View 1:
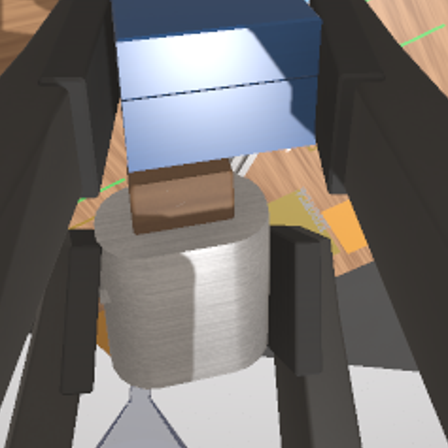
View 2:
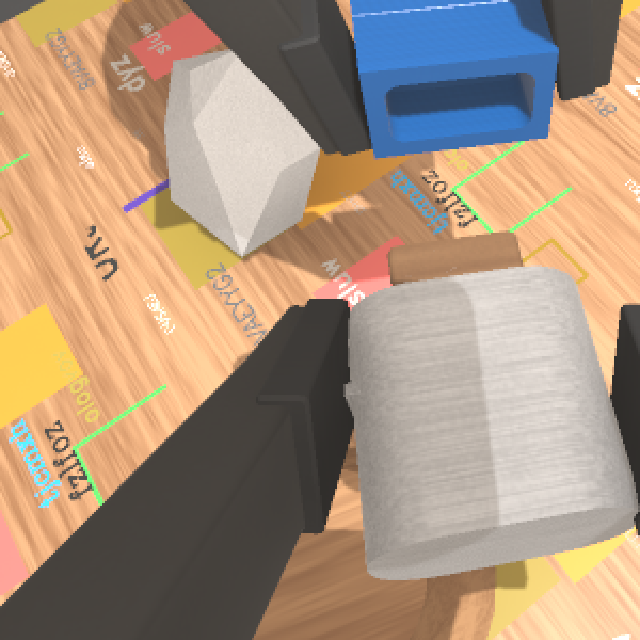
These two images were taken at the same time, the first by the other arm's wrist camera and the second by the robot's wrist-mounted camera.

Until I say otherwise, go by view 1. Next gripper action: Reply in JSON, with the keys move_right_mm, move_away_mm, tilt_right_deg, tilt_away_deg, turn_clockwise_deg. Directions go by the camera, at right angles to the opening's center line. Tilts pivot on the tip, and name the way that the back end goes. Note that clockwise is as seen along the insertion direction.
{"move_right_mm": 7.0, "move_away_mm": -13.8, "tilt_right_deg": 0, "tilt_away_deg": 1, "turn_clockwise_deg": 0}

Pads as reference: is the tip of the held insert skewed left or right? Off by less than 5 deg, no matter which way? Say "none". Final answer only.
left

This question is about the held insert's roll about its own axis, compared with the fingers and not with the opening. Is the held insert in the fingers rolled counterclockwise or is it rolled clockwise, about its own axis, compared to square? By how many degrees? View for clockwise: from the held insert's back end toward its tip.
0 deg

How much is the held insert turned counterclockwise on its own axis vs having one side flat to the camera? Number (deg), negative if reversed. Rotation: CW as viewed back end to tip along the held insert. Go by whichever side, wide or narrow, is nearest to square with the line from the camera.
-6
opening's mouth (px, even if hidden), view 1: (213, 125)
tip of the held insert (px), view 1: (179, 165)
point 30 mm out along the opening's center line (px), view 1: (216, 251)
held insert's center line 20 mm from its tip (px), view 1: (183, 238)
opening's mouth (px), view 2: (461, 108)
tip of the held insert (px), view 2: (452, 254)
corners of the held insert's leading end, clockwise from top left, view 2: (389, 247), (512, 230), (510, 261), (395, 277)
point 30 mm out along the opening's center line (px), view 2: (492, 252)
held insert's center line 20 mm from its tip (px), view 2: (471, 355)
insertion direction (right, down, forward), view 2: [-0.18, -0.85, 0.49]
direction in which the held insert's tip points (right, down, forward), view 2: [-0.19, -0.84, 0.51]
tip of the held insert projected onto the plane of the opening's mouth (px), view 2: (437, 169)
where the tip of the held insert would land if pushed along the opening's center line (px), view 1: (174, 87)

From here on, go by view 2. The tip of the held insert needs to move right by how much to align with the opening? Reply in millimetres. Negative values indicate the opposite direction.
+6

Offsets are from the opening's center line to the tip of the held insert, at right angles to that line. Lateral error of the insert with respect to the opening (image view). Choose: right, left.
Left
